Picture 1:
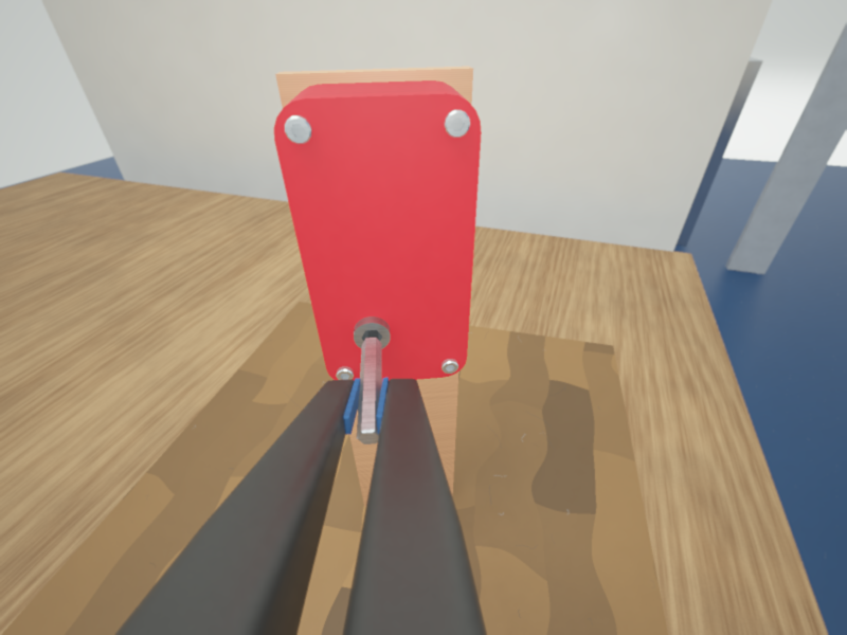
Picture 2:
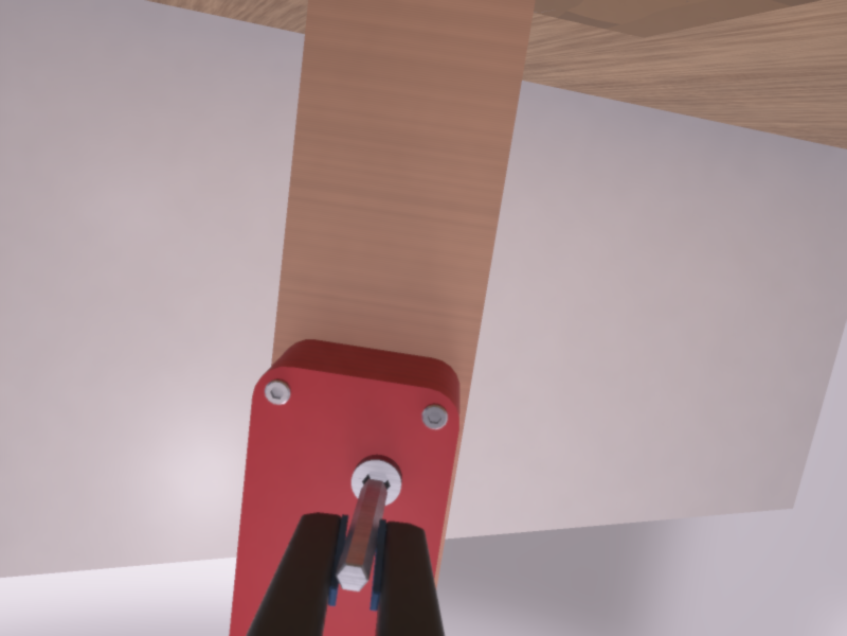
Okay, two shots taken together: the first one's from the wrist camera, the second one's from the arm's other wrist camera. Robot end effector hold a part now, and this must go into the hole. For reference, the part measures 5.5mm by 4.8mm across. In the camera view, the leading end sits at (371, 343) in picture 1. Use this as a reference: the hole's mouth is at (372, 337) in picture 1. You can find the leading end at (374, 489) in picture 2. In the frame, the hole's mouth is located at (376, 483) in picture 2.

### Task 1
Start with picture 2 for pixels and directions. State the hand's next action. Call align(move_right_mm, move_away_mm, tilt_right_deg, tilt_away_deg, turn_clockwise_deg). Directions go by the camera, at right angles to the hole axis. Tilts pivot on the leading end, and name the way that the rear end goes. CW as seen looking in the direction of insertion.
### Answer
align(0.0, 0.0, 0, 0, 0)
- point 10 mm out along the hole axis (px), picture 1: (371, 361)
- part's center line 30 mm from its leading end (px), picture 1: (369, 433)
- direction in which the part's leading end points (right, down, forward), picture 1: [-0.08, -0.59, 0.80]
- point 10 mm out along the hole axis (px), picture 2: (370, 506)
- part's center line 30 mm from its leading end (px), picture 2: (353, 573)
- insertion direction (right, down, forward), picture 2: [0.05, -0.21, 0.98]
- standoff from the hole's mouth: 2.7 mm
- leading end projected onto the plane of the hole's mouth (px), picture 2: (376, 483)
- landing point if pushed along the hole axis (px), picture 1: (372, 337)
